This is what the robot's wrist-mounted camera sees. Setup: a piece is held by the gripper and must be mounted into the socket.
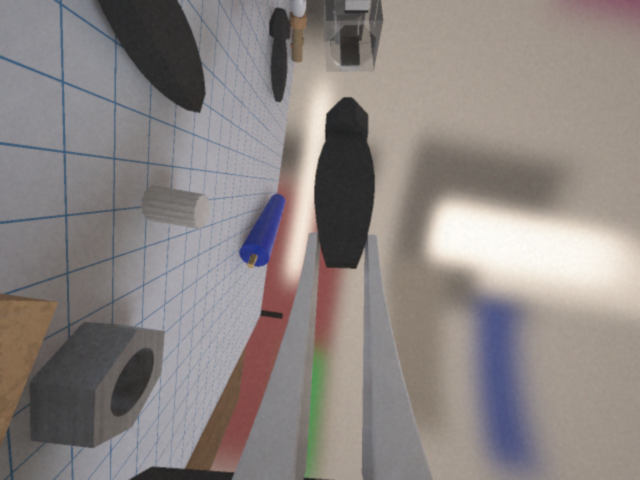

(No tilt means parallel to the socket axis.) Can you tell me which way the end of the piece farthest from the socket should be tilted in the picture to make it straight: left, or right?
Right
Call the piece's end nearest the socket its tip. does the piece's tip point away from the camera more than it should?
yes
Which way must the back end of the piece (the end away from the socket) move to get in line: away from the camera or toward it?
Away from the camera
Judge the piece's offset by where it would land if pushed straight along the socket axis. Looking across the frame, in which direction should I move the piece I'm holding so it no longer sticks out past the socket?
To the right.
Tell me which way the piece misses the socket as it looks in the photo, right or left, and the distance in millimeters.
Left, 3.6 millimeters
